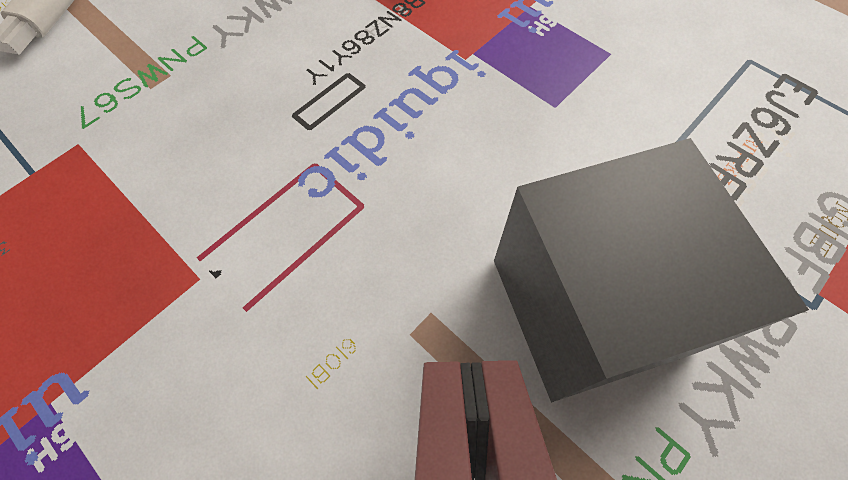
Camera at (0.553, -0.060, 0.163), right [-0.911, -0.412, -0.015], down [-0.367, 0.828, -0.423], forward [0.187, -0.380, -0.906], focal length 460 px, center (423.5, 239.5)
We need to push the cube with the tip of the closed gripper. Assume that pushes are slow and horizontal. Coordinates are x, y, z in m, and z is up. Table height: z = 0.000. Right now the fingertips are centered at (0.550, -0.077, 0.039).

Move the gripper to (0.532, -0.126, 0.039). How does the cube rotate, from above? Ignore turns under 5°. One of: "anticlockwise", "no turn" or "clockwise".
clockwise
